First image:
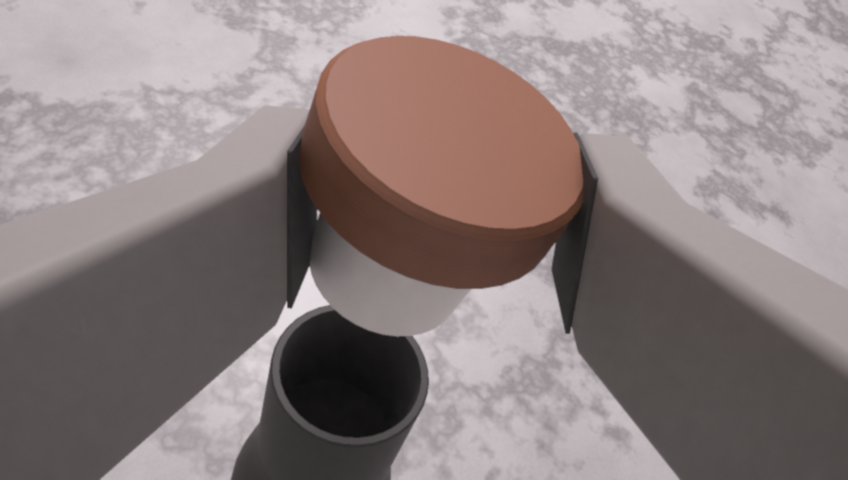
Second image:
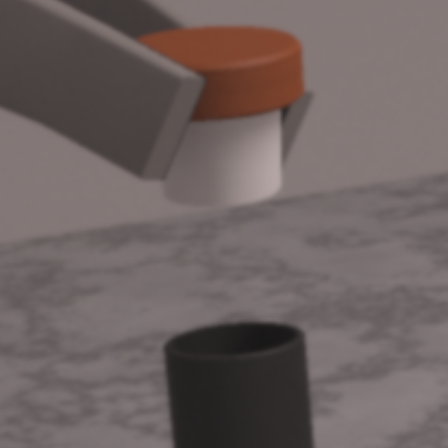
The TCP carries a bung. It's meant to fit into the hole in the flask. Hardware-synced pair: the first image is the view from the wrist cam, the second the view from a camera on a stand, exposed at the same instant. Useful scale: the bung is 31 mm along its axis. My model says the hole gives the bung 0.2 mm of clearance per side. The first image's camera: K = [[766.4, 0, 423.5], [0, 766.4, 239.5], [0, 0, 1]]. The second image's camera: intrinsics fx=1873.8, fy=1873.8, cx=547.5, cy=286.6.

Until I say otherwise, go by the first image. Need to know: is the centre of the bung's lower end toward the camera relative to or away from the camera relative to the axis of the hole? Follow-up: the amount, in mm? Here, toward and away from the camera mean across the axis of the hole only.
0.0 mm
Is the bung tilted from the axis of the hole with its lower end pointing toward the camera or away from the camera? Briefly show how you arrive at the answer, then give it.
If it were straight, the bung would be seen about 38° from end-on
It's seen about 43° from end-on
Its back end leans 43 - 38 = 5° away from the camera, so its lower end points toward the camera
So: toward
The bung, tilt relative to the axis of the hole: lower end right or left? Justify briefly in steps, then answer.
Lower end at (386,269)
30 mm back along its center line: (456,131)
If it were straight, that would be at (433,135)
The difference has a component of 20.6 px right
At about 7.69 px/mm, that's 20.6 / 7.69 = 2.7 mm
Its back end leans asin(2.7 / 30) = 5° that way, so its lower end points left
So: left
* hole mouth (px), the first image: (351,370)
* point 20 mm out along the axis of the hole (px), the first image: (371,314)
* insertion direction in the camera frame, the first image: [-0.24, 0.61, 0.76]
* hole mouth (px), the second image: (234,338)
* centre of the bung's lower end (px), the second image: (221,188)
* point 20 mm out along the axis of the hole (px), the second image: (226,249)
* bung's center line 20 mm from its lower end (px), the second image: (214,98)
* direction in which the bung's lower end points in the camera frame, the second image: [0.02, 0.94, 0.35]
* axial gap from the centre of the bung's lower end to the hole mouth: 33.2 mm
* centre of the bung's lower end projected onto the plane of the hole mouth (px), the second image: (235,338)
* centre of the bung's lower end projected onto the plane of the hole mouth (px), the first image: (351,369)
